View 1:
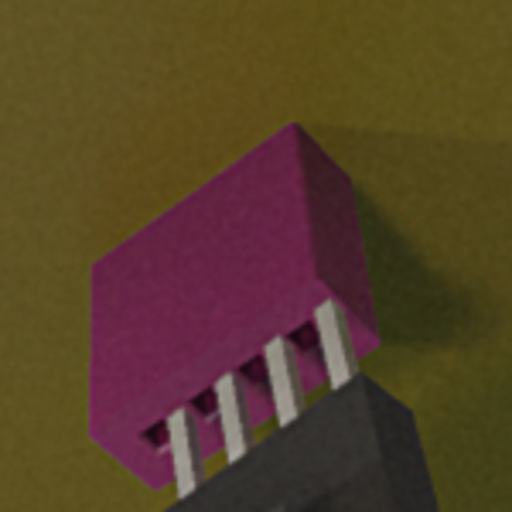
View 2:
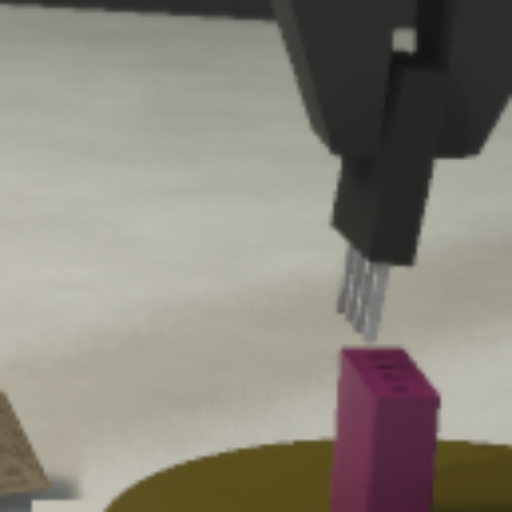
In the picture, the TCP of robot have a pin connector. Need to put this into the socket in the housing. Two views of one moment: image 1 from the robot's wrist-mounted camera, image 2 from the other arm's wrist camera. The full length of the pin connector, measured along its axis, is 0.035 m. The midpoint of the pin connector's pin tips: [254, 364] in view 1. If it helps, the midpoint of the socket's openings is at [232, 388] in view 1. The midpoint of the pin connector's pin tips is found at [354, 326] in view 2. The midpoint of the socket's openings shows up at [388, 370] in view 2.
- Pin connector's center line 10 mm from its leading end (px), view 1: [272, 458]
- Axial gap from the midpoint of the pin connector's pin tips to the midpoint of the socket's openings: 5 mm
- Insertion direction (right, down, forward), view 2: [-0.03, 0.94, 0.33]
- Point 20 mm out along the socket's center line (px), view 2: [399, 220]

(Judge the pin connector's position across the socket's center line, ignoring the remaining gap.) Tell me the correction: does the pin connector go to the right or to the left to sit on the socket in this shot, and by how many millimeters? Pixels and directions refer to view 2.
To the right, 5 millimeters

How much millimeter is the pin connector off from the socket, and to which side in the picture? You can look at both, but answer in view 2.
5 mm to the left
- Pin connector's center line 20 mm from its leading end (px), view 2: [383, 177]
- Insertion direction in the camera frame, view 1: [-0.09, -0.63, 0.77]

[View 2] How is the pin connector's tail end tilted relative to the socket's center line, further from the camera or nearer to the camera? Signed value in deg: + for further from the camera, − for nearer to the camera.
+1.5

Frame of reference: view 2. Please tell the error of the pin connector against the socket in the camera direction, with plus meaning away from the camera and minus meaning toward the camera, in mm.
+4 mm

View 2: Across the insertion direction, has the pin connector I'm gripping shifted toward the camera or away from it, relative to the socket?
It has shifted away from the camera.

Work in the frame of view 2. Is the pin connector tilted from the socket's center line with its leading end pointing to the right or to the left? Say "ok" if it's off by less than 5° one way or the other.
Left

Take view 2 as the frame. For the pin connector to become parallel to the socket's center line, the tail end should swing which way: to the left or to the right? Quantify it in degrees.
Left, 6.9°
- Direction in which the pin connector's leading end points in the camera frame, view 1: [-0.17, -0.70, 0.70]
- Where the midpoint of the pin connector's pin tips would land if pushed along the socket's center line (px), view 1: [250, 327]
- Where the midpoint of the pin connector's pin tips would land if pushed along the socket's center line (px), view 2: [352, 360]
